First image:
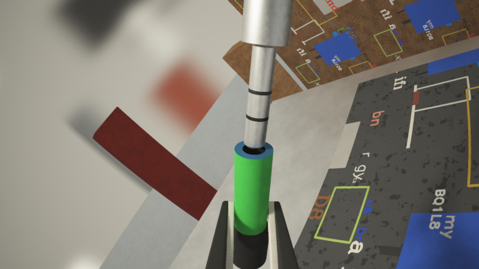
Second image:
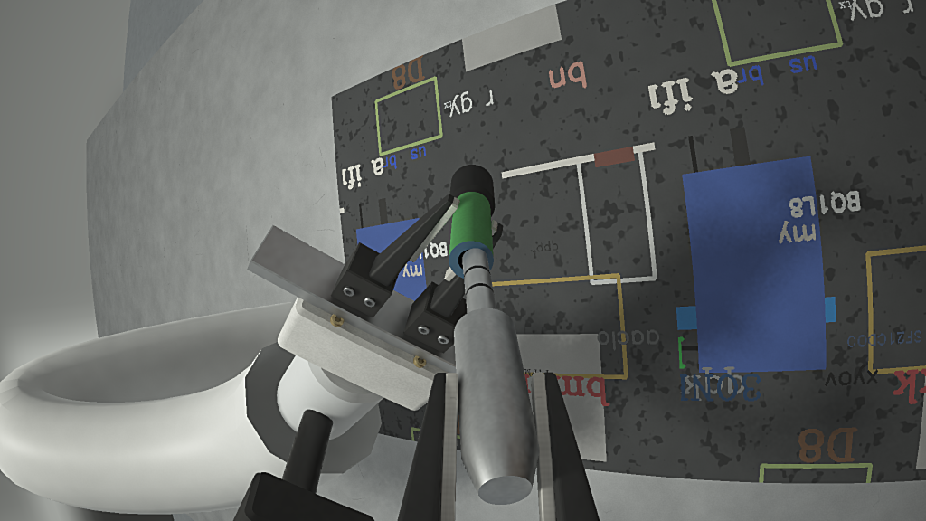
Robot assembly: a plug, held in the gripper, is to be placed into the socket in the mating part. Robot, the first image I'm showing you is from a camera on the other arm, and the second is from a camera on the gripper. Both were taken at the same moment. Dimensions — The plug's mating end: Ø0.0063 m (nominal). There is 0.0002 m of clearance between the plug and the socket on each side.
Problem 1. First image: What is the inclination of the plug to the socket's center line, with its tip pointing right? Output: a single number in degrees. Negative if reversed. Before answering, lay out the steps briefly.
Tip at (254, 145)
30 mm back along its center line: (265, 42)
If it were straight, that would be at (257, 42)
The difference has a component of 7.2 px right
At about 3.9 px/mm, that's 7.2 / 3.9 = 1.8 mm
Its tail end leans asin(1.8 / 30) = 3° that way, so its tip points left
So: -3

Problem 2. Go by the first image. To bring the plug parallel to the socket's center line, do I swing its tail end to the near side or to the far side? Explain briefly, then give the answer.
If it were straight, the plug would be seen about 61° from end-on
It's seen about 62° from end-on
Its tail end leans 62 - 61 = 1° to the far side, so its tip points to the near side
So: Near side

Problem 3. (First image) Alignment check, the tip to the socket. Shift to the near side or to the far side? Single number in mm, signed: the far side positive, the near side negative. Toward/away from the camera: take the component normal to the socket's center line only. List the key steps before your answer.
The first image: tip at (254, 145), socket at (253, 149)
The second image: tip at (474, 257), socket at (471, 260)
Let g be the gap along the axis, d the offset away from the first image's camera, and s the offset to the right in the first image
s ≈ 0.0 mm
In the first image it looks 1.0 mm out along the axis: 0.86 g + 0.5 d = 1.0
In the second image it looks -0.9 mm out along the axis: 0.51 g - 0.7 d + 0.5 s = -0.9
Solving: g = 0.3 mm, d = 1.5 mm
So: -1.5

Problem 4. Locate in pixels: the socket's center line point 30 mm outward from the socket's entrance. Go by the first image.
(257, 44)

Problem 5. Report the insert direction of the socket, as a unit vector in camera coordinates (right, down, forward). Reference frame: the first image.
[-0.01, 0.90, 0.44]

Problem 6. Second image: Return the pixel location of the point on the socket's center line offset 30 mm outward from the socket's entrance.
(470, 335)

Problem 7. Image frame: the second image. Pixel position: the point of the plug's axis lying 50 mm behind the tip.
(494, 404)

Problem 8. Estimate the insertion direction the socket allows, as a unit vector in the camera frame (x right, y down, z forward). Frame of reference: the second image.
[0.01, -0.50, 0.87]

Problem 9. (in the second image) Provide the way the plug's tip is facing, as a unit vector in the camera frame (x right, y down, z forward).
[-0.06, -0.50, 0.86]

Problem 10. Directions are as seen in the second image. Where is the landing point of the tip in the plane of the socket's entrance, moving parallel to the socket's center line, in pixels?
(474, 256)

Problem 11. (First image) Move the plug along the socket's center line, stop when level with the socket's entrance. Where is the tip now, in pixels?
(254, 146)
